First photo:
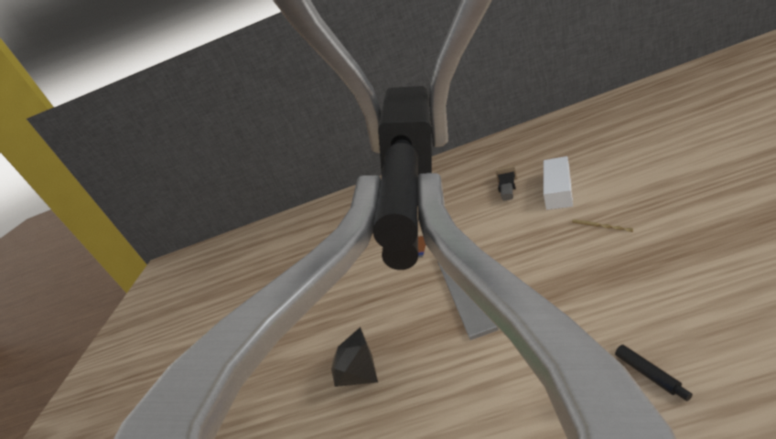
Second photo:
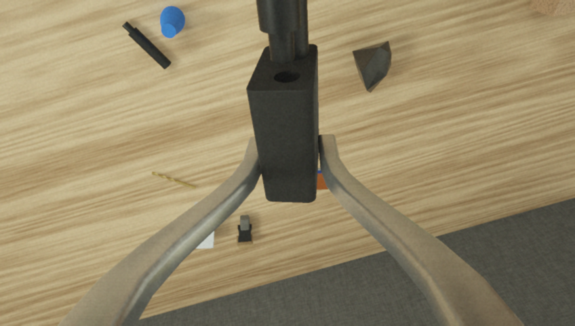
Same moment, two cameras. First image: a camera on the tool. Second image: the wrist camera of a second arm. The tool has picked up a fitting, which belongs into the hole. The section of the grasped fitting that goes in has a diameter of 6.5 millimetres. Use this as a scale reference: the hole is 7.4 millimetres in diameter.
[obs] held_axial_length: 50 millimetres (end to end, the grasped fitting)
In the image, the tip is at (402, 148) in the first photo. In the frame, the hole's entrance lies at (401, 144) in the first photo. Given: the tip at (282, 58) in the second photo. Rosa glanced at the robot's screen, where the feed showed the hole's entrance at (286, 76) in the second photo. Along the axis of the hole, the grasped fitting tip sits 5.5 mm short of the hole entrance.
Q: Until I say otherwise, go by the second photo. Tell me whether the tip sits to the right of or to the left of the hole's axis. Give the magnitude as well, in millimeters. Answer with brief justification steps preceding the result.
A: Tip at (282, 58), hole at (286, 76)
Gap along the axis ≈ 5.5 mm
Pushed straight in, it lands at (284, 78)
Its miss has a component of 2.5 px to the left
Scale that way ≈ 3.61 px/mm
Offset = 2.5 / 3.61 = 0.7 mm
So: left, 0.7 mm
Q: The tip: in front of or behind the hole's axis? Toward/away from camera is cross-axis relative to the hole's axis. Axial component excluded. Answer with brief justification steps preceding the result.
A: The second photo: tip at (282, 58), hole at (286, 76)
The first photo: tip at (402, 148), hole at (401, 144)
Let g be the gap along the axis, d the offset away from the second photo's camera, and s the offset to the right in the second photo
s ≈ -0.7 mm
In the second photo it looks 4.6 mm out along the axis: 0.91 g + 0.42 d = 4.6
In the first photo it looks 1.1 mm out along the axis: 0.38 g + 0.89 d + 0.24 s = 1.1
Solving: g = 5.5 mm, d = -0.9 mm
So: in front
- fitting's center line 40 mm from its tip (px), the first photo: (397, 210)
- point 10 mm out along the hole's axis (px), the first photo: (400, 156)
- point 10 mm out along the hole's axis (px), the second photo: (283, 40)
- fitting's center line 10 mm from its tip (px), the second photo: (279, 18)
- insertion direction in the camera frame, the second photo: [0.08, 0.76, 0.65]
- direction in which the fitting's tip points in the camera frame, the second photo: [0.07, 0.75, 0.66]
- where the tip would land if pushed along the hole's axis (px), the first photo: (402, 142)
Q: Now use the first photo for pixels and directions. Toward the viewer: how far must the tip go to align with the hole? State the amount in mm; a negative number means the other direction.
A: -1.1
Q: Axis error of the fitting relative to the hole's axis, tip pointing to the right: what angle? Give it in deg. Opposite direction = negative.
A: 1
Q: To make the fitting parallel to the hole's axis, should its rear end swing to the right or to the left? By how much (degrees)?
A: right, 1°
